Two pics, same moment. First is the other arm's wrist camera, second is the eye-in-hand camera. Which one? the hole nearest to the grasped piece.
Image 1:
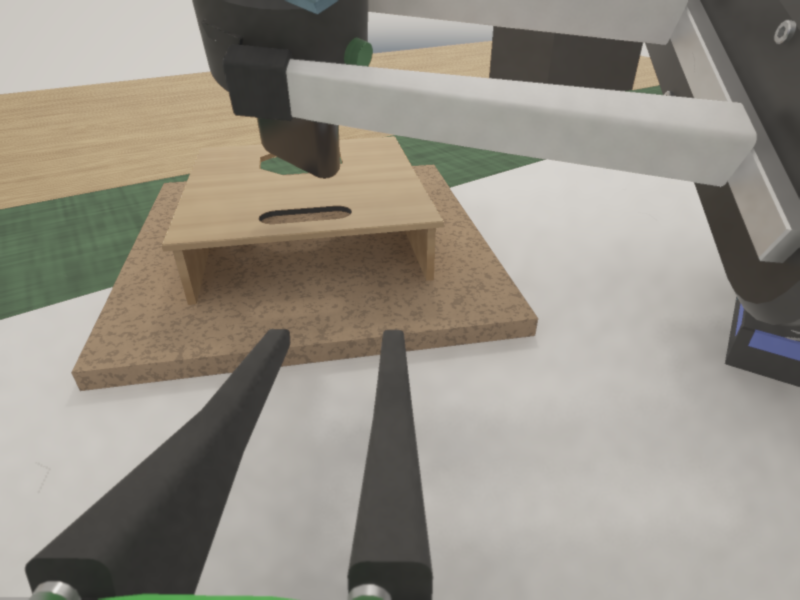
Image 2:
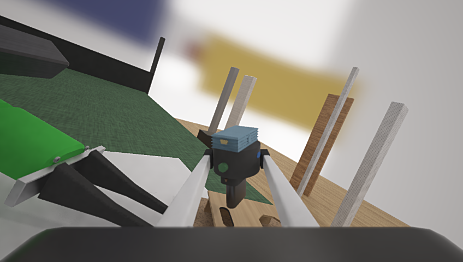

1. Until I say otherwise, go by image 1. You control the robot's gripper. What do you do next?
Tilt the grasped piece's upper end 22° away from the camera, pivoting on its tip. Roll it 42° counterclockwise, as seen from its upper end. Shift the grasped piece 3.6 mm towards the camera. Then slide it straight in.
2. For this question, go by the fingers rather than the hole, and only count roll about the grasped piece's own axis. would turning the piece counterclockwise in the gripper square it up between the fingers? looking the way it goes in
yes
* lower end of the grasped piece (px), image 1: x=300, y=157
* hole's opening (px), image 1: x=305, y=214
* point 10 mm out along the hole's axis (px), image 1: x=302, y=188
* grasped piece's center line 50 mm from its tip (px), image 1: x=283, y=9
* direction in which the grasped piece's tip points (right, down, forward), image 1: [-0.07, 0.56, 0.83]
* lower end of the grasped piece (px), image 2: x=236, y=200
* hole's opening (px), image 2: x=226, y=216
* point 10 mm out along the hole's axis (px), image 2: x=229, y=208
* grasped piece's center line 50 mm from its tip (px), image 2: x=236, y=154
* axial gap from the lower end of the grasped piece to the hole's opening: 20.0 mm
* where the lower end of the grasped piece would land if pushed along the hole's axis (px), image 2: x=229, y=217
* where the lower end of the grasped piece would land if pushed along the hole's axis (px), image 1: x=306, y=210
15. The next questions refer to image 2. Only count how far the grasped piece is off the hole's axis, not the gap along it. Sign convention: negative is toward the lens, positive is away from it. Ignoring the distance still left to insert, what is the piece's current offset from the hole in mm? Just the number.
1.1
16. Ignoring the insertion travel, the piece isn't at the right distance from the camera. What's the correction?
Bring it closer to the camera.
